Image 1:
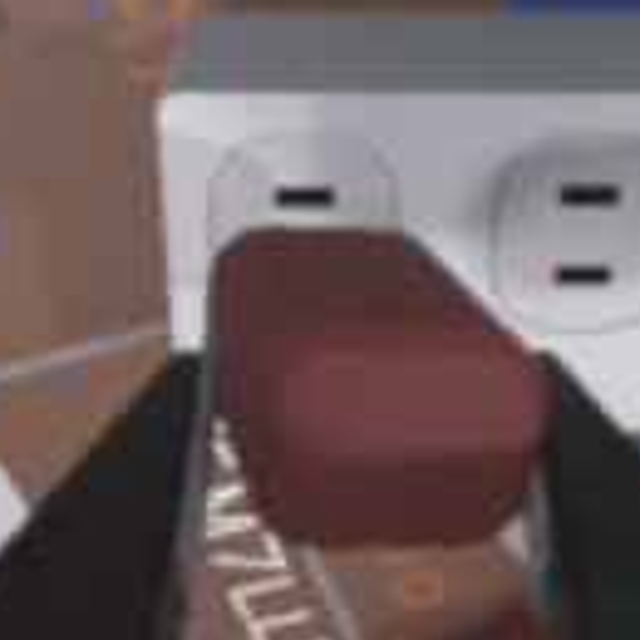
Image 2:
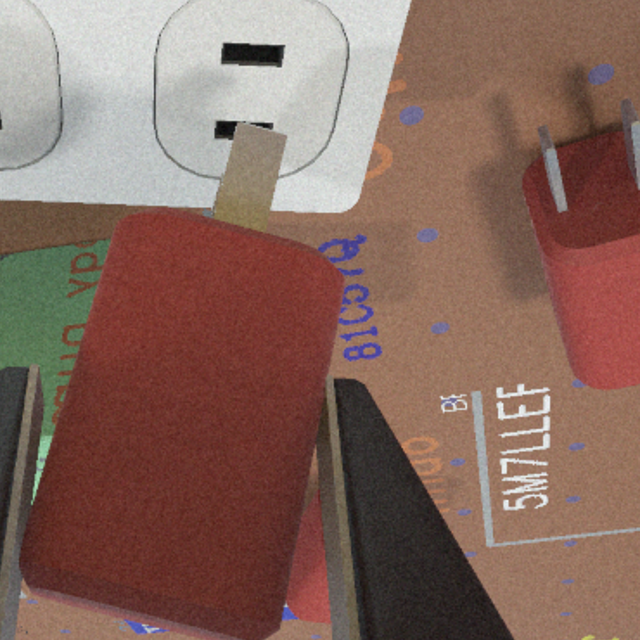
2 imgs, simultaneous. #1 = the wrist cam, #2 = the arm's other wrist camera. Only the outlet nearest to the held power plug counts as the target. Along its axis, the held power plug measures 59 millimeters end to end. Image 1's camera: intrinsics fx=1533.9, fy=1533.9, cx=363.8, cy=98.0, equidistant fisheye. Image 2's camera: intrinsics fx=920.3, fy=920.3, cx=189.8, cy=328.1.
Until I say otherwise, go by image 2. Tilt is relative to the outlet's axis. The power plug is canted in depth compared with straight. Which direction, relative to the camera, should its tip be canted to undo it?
Away from the camera
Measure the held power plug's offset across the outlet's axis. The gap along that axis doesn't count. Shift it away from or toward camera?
Toward
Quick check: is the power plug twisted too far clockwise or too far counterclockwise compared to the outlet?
clockwise
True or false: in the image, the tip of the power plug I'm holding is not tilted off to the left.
True
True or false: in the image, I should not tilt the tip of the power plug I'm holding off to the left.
False
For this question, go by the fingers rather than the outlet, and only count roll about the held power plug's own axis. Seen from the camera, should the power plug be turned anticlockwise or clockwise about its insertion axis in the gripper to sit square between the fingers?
Anticlockwise
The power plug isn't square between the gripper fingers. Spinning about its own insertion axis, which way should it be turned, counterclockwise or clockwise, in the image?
counterclockwise
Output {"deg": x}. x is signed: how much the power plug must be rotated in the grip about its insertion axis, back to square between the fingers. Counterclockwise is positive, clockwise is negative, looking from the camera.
{"deg": 5}
